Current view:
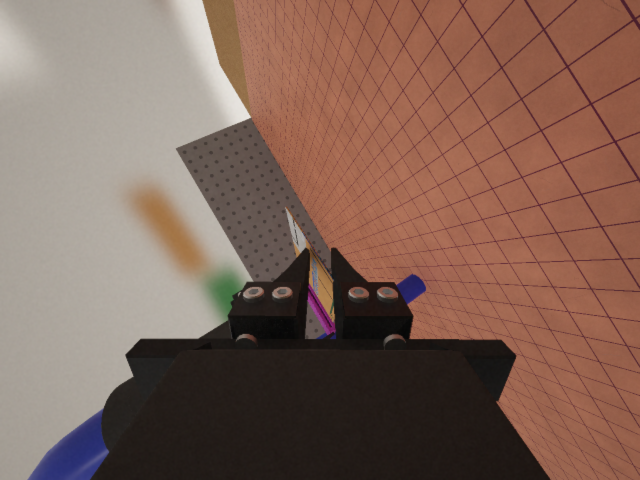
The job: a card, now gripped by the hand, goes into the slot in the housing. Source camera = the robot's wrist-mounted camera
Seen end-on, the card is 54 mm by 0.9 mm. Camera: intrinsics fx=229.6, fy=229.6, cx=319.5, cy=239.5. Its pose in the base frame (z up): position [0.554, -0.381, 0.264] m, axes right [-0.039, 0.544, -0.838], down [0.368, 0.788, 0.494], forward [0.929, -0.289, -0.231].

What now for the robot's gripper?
It's lined up and straight, so push it straight in.
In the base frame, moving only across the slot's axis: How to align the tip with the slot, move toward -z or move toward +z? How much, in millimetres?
-z, 0.1 mm
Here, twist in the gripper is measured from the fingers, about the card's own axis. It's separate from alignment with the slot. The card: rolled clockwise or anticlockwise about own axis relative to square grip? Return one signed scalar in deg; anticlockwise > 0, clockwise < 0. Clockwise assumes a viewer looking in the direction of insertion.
31
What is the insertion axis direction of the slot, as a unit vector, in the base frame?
[0.99, 0.10, 0.02]
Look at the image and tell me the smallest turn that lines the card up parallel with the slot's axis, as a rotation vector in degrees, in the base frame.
[0, 0, 0]
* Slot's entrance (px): (315, 300)
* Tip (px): (315, 291)
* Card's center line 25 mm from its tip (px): (314, 283)
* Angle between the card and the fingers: 48 deg
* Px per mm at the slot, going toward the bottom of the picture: 1.1
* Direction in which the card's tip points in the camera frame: [0.00, 0.45, 0.89]
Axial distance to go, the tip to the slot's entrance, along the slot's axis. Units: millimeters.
Unclear from nearly end-on: about 26 to 49 mm. A side view would settle it.
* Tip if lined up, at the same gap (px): (315, 291)
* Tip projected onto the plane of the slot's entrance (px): (315, 300)
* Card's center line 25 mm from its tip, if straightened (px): (314, 283)
